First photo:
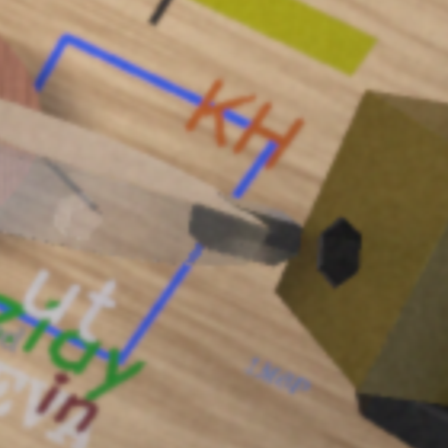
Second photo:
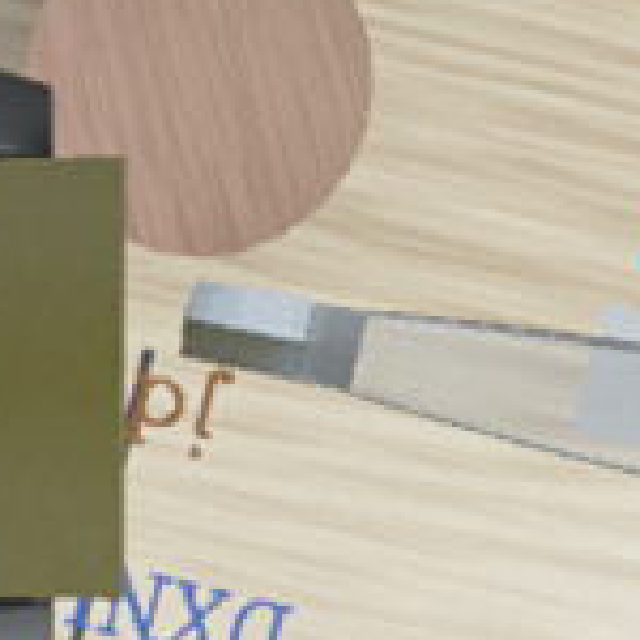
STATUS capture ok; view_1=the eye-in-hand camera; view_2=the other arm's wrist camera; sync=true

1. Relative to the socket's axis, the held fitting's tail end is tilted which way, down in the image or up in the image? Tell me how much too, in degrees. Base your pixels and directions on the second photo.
Down, 12.1°
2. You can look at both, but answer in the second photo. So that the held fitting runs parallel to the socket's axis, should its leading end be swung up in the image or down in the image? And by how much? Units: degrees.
Down, 12.1°
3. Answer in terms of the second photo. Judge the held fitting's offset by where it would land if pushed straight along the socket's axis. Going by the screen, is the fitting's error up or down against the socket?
The error is up on the screen.
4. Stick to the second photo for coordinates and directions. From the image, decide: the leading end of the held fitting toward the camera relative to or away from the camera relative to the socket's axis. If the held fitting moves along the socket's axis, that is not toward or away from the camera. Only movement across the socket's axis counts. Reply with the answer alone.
Away
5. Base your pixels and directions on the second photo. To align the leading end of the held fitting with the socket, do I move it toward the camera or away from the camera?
Toward
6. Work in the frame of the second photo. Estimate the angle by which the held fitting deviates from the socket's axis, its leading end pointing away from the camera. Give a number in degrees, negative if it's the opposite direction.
+16.5
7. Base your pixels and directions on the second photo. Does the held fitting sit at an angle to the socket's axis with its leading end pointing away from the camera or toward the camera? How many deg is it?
Away, 16.5°
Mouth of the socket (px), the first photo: (338, 252)
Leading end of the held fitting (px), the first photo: (279, 239)
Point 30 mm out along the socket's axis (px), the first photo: (96, 215)
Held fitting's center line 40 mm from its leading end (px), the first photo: (21, 166)
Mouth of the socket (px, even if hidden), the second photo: (121, 331)
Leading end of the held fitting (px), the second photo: (192, 319)
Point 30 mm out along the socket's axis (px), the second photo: (554, 328)
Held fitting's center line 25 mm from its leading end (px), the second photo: (554, 392)
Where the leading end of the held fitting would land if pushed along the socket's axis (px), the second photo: (120, 319)
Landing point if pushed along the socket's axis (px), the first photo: (320, 245)
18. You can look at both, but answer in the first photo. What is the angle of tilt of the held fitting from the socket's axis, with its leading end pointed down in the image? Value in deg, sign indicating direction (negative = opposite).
+4.8
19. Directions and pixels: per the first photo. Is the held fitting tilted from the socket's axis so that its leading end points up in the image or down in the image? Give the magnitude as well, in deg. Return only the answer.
Down, 4.8°
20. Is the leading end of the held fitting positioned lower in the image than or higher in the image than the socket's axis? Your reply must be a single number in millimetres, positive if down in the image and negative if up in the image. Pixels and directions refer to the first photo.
-0.5
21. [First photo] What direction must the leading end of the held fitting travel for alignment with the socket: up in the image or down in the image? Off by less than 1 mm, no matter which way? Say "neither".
neither
